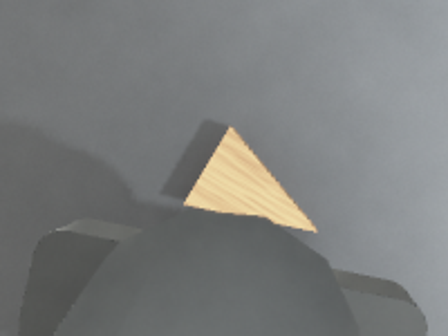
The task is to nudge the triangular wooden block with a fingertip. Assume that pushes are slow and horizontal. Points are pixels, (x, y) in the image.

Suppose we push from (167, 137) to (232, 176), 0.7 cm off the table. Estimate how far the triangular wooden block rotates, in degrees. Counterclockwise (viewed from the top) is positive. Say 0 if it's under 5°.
0
